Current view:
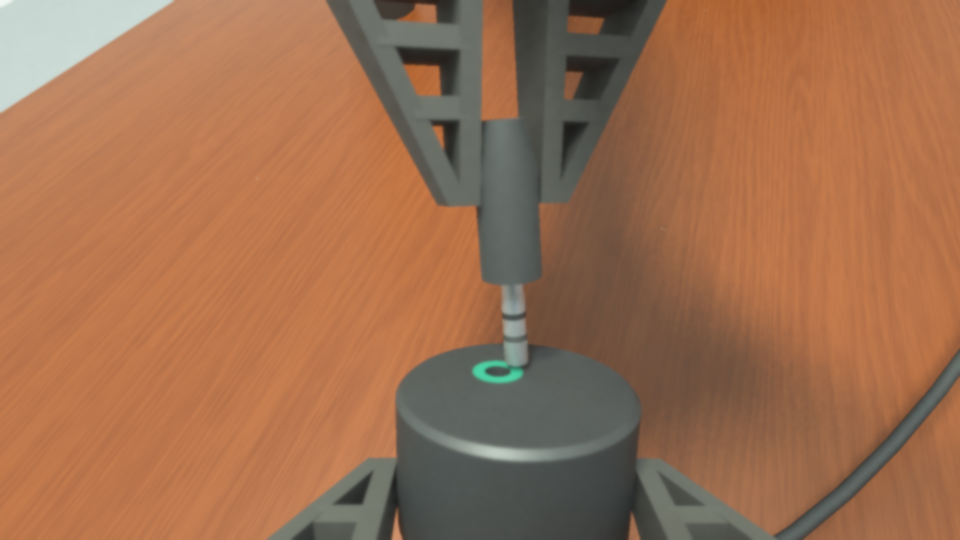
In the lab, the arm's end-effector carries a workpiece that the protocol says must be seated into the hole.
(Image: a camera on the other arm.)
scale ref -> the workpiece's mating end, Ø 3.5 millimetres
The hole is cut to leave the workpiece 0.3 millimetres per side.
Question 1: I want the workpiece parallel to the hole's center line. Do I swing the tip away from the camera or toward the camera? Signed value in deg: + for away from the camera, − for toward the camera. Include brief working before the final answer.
If it were straight, the workpiece would be seen about 66° from end-on
It's seen about 64° from end-on
Its rear end leans 66 - 64 = 2° toward the camera, so its tip points away from the camera
=> -2
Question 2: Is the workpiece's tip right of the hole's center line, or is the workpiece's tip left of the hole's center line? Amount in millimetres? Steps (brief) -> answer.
Tip at [516, 363], hole at [497, 371]
Gap along the axis ≈ 0.7 mm
Pushed straight in, it lands at [516, 368]
Its miss has a component of 18.9 px right
Scale that way ≈ 6.63 px/mm
Offset = 18.9 / 6.63 = 2.9 mm
=> Right, 2.9 mm
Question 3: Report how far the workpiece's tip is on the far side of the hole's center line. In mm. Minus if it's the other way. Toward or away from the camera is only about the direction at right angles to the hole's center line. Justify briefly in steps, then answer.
Tip at [516, 363], hole at [497, 371]
Gap along the axis ≈ 0.7 mm
Pushed straight in, it lands at [516, 368]
Its miss has a component of 4.2 px away from the camera
Scale that way ≈ 2.77 px/mm
Offset = 4.2 / 2.77 = 1.5 mm
=> +1.5
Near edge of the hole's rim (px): [497, 377]
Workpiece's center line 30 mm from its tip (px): [505, 164]
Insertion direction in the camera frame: [-0.02, 0.97, 0.25]
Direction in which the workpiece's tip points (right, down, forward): [0.07, 0.96, 0.28]
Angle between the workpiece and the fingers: 8°
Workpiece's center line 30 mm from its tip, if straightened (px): [524, 163]
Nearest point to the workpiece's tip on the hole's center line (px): [497, 367]
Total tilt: 6°
